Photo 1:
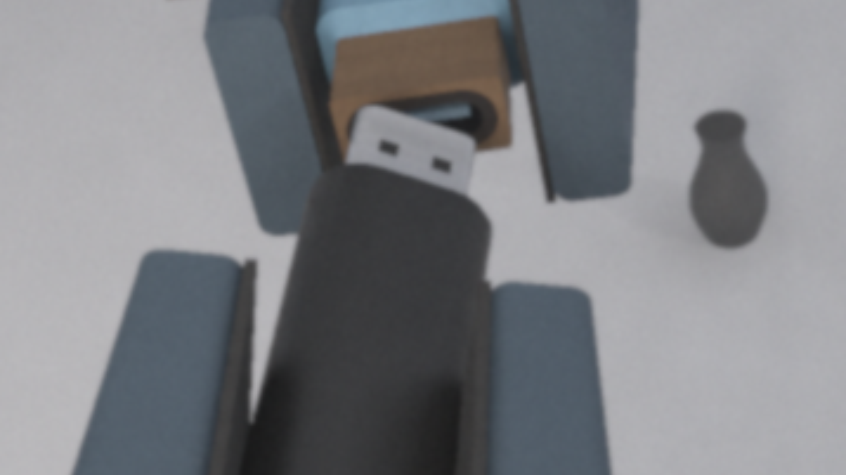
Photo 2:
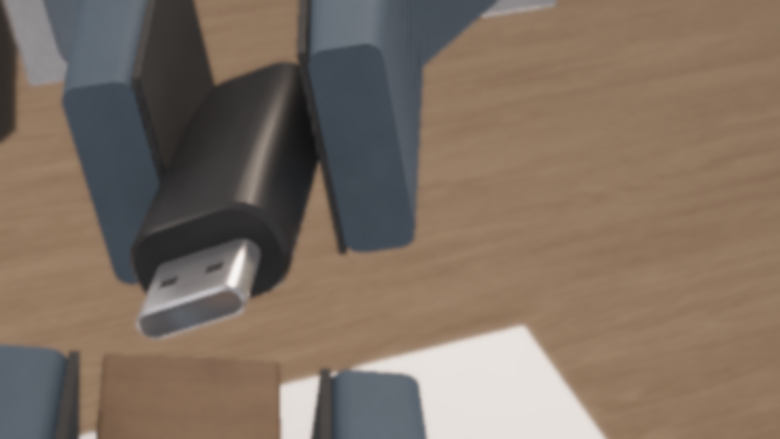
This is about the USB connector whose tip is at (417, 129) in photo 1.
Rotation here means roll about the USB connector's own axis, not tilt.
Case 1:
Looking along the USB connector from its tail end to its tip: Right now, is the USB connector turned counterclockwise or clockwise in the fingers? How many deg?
14 degrees clockwise
